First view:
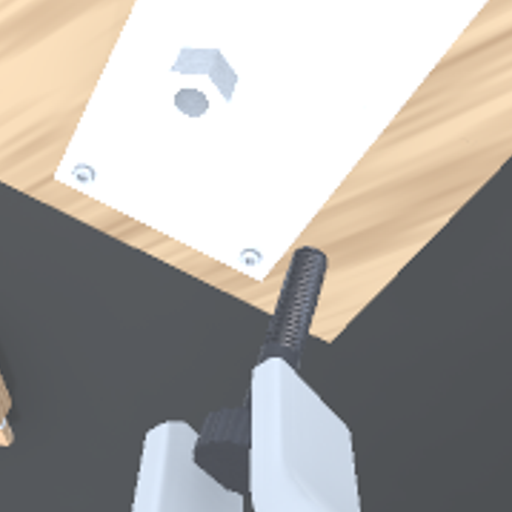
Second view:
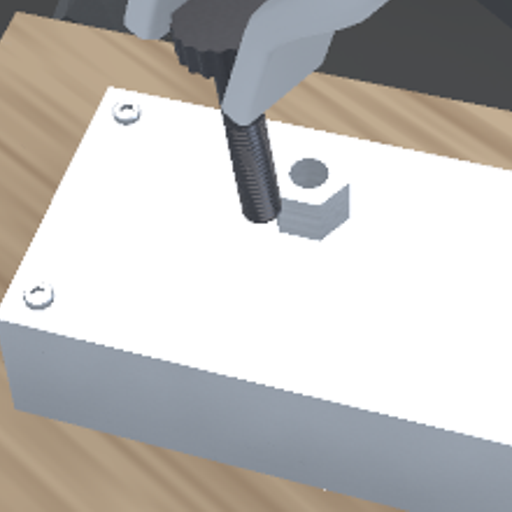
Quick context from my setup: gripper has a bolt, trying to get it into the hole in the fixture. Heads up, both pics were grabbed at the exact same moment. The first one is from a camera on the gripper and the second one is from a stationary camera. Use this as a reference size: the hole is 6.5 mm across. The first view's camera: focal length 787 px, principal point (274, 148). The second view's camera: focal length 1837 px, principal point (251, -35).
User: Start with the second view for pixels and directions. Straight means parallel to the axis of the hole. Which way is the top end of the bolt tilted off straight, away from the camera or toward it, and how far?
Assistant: Away from the camera, 5 degrees
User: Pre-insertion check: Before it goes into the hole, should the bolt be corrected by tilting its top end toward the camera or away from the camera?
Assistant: Its top end should be tilted 5° toward the camera.
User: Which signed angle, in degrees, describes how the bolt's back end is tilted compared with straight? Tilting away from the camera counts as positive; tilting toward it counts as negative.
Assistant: +5°
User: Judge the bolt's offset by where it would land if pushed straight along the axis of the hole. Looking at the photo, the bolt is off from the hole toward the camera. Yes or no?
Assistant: Yes
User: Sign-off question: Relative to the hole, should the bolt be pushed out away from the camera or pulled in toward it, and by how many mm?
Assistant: Out away from the camera, 26.8 mm
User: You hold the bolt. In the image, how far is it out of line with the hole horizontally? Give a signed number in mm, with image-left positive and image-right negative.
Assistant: +7.3 mm
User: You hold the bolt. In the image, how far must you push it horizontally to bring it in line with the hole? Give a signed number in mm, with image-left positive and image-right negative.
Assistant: -7.3 mm
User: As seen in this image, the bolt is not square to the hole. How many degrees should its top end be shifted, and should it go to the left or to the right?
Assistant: 6 degrees, to the right
